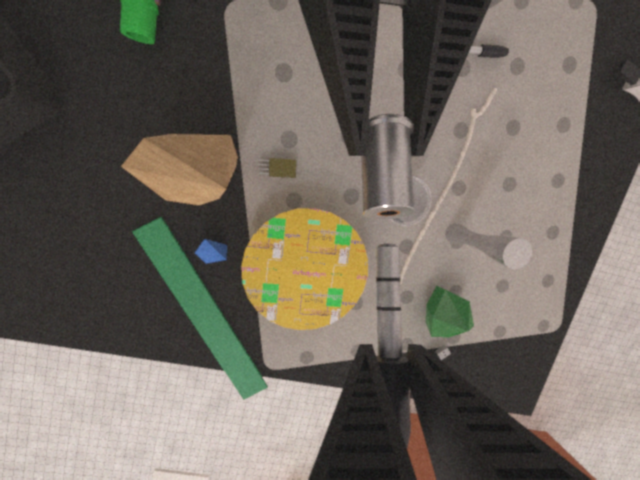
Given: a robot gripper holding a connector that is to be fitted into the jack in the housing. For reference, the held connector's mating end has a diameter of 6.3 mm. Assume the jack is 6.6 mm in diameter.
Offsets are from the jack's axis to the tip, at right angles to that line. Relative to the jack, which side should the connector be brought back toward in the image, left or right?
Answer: Right
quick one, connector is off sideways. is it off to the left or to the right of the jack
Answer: to the left
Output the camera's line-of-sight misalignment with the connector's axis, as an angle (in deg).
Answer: 84
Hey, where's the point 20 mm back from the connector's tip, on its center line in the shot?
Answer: (389, 319)
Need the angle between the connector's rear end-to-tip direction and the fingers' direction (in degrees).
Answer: 63
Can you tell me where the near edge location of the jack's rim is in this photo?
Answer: (388, 210)
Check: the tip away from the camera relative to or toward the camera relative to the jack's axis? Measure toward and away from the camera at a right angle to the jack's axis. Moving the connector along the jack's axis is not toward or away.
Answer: Toward
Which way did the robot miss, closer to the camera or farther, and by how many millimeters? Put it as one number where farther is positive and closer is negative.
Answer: -28.9 mm
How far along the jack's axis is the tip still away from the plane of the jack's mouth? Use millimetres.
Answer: 16.3 mm
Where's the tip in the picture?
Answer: (387, 244)
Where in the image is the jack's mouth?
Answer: (388, 213)
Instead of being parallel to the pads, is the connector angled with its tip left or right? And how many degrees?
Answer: 0°
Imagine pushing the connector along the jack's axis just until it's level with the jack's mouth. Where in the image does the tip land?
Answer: (384, 187)
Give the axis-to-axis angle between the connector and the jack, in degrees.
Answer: 3
